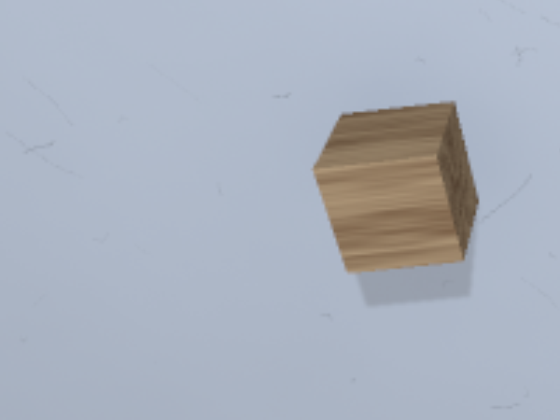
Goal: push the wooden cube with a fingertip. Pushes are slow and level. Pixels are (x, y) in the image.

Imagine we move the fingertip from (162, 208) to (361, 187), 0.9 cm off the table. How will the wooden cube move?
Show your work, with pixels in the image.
In the image, it goes mostly right.
The center of mass is at (401, 186). Projected to the push's height, it's at (403, 180).
The push's line passes through the center of mass.
Pushing right, through the center of mass, slides it with almost no turn.
Answer: It slides along with almost no turn.
